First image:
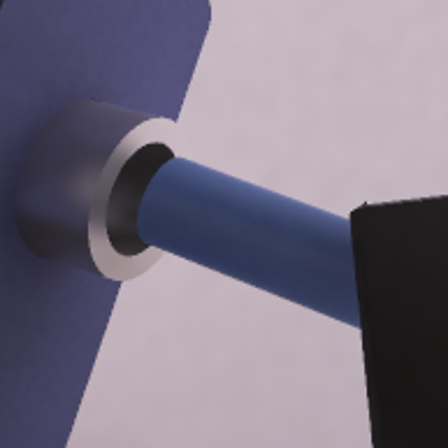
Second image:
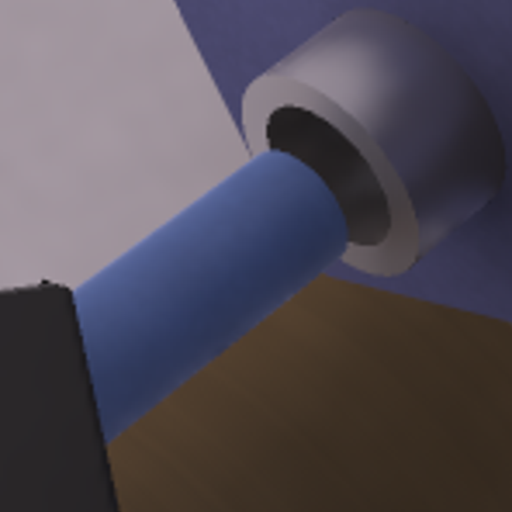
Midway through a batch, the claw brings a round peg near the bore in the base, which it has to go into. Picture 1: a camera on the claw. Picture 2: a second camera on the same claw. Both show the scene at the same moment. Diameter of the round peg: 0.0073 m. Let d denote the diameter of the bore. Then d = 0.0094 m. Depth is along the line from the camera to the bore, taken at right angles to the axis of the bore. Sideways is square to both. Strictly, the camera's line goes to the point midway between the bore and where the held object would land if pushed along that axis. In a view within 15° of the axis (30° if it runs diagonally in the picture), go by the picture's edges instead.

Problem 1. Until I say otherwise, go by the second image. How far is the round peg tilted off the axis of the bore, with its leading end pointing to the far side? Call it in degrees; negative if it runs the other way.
6
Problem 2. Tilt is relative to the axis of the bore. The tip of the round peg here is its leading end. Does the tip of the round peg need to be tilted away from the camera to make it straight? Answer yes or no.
no
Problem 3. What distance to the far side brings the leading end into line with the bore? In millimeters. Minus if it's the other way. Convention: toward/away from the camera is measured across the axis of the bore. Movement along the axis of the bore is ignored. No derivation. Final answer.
-1
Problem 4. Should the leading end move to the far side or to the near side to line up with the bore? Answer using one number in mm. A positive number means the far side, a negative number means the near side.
-1
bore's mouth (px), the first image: (144, 199)
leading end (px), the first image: (165, 200)
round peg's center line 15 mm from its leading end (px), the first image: (329, 263)
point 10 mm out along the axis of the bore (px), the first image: (249, 229)
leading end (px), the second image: (297, 206)
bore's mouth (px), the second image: (326, 176)
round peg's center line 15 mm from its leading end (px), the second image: (102, 356)
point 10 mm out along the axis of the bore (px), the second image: (198, 279)
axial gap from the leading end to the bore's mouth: 2 mm
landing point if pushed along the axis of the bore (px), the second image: (326, 183)
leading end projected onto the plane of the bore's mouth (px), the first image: (141, 193)
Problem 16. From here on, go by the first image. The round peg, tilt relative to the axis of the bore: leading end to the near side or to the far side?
near side
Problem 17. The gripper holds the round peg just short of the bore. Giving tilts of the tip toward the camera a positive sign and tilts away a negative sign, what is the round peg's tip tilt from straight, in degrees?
+3°
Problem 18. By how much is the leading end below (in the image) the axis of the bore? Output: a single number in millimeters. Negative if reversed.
0
